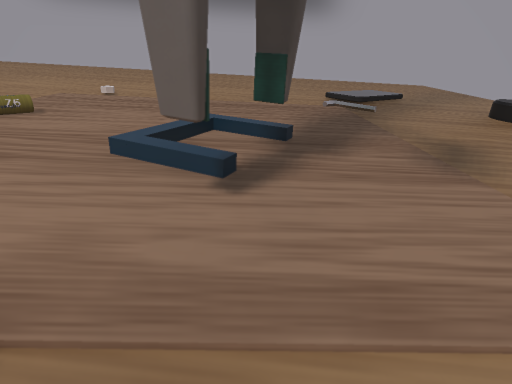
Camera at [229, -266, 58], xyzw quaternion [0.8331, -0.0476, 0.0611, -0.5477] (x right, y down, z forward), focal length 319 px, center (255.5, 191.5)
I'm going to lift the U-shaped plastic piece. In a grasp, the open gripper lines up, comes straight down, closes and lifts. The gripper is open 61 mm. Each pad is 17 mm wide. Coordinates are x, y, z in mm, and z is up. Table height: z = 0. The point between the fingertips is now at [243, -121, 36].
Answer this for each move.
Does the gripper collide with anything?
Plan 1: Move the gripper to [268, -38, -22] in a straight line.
Yes.
